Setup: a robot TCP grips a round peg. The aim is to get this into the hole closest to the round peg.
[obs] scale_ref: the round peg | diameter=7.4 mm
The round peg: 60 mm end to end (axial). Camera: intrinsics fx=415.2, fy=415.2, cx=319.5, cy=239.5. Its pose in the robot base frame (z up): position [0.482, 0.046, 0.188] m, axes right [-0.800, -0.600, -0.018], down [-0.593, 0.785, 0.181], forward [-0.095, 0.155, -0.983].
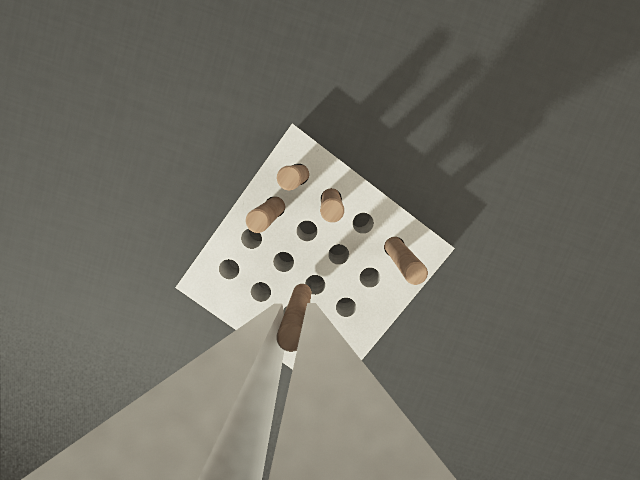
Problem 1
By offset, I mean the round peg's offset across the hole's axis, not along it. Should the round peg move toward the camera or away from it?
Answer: toward

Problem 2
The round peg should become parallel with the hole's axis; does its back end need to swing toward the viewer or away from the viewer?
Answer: away

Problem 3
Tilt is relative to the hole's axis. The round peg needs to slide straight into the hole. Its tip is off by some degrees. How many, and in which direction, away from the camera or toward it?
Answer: 7 degrees, away from the camera.

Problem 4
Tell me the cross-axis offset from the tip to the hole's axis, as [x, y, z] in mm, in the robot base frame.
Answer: [-3.6, -3.4, 0.0]

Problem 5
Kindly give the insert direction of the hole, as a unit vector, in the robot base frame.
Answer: [0.00, 0.00, -1.00]

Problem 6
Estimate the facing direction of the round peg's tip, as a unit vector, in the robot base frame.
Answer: [-0.06, 0.10, -0.99]

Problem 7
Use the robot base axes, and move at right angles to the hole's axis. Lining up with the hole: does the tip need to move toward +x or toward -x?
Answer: -x

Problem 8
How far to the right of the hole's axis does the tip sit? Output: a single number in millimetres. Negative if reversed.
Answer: -4.8

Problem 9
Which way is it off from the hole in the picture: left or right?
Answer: Left
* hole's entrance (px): (315, 284)
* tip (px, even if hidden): (302, 292)
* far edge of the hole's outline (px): (313, 294)
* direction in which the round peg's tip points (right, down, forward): [0.01, -0.07, 1.00]
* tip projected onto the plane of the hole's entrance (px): (303, 286)
